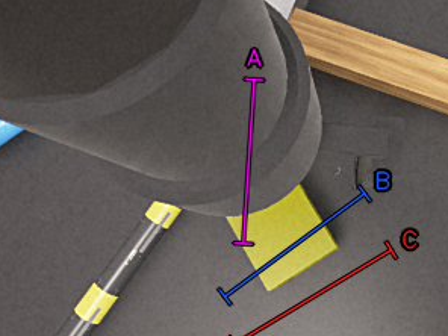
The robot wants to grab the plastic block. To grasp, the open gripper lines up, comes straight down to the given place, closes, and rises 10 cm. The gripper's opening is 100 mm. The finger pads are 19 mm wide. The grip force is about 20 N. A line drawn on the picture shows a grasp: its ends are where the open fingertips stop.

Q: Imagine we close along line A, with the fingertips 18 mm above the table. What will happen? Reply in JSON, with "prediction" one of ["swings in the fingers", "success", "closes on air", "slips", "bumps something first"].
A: {"prediction": "bumps something first"}
